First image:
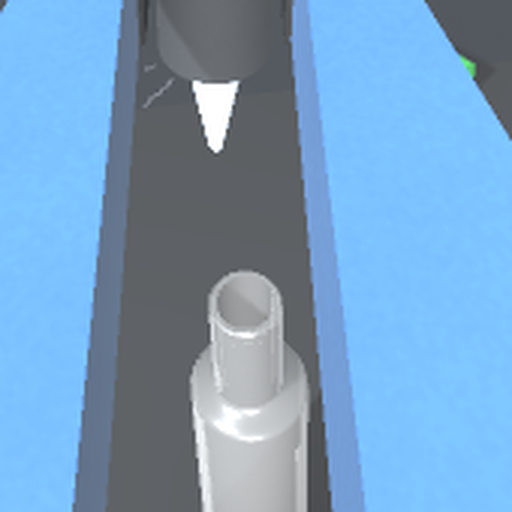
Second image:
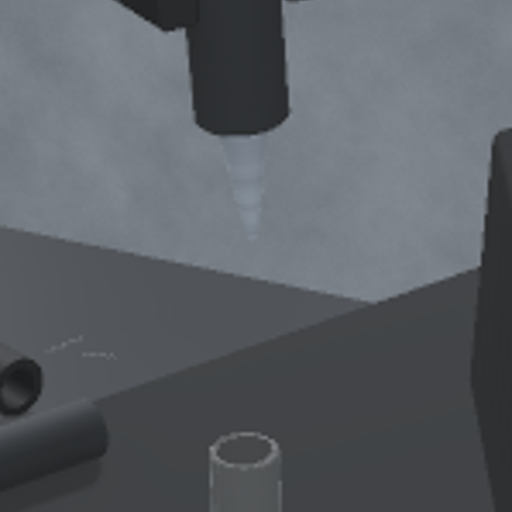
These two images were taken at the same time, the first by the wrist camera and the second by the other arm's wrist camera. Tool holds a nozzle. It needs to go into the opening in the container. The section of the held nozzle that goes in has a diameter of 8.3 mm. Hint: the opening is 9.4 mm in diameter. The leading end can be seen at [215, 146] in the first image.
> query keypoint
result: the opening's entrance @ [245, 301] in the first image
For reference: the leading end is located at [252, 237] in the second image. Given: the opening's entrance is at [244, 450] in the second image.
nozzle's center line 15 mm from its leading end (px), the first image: [215, 72]
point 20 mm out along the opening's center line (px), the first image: [241, 222]
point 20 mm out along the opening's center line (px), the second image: [240, 344]
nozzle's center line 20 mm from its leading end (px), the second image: [242, 119]
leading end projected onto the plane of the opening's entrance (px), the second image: [259, 443]
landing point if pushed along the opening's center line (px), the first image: [226, 305]
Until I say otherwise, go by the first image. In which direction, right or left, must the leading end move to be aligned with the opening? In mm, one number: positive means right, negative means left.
3.1
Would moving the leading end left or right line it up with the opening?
right
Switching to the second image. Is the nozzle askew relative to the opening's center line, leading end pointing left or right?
right
